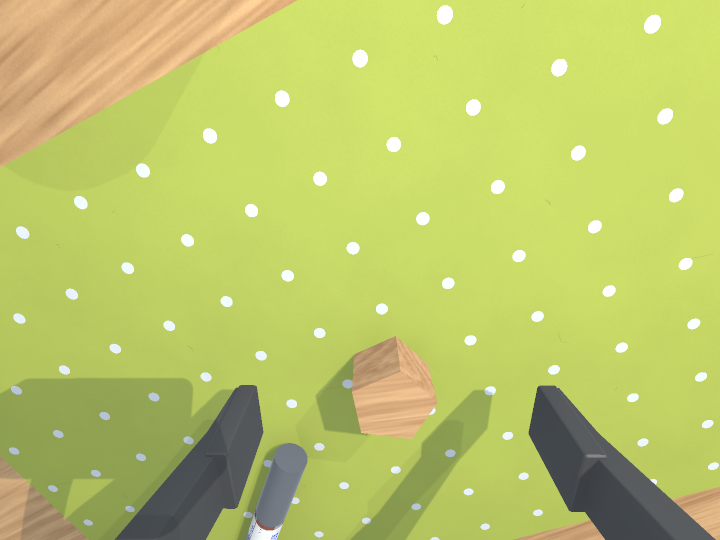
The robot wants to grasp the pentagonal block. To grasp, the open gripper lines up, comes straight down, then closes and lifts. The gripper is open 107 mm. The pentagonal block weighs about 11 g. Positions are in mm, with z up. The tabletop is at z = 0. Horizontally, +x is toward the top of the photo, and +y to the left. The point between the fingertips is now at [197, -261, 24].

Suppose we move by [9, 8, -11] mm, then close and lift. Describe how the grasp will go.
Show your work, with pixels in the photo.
Open fingertips: [245, 373] and [504, 373]
Their height above the table: 13 mm
Way in: clear.
The fingers overlap it by 12 mm from their tips.
Width at the pads: 33 mm
Once gripped, the pads press on it head-on.
Weight: about 11 g
Center of mass: [390, 387], 7 mm horizontally from the middle of where it's gripped
The pads can hold that.
Answer: It's held firmly, and lifts cleanly.
